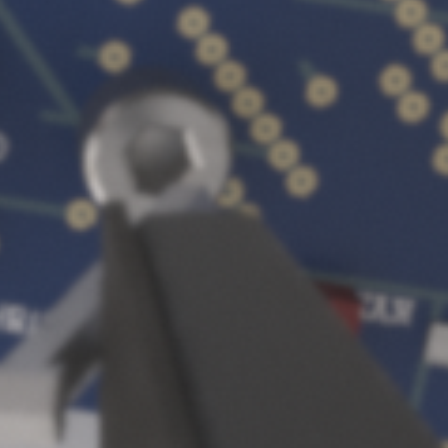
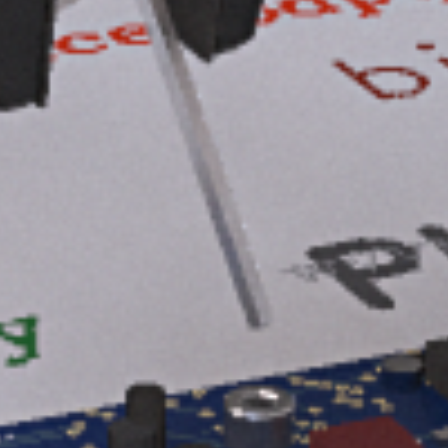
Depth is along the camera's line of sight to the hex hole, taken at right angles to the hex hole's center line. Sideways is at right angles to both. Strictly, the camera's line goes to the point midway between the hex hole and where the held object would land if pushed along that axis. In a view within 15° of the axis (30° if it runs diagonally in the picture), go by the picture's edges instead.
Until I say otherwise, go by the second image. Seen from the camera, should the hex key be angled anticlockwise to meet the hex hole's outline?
No
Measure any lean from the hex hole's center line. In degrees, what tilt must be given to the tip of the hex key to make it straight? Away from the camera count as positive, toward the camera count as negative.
-4°
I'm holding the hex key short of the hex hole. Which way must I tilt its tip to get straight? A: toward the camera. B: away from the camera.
A
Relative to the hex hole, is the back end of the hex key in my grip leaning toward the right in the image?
No
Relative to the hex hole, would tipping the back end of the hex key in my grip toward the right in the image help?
Yes
